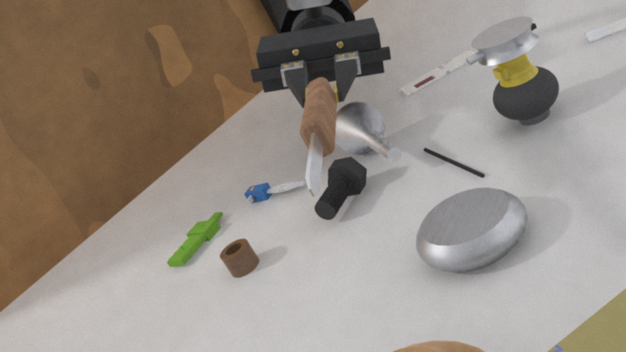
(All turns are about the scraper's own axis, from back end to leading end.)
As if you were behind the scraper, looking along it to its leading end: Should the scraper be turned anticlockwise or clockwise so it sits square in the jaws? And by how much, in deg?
17° anticlockwise
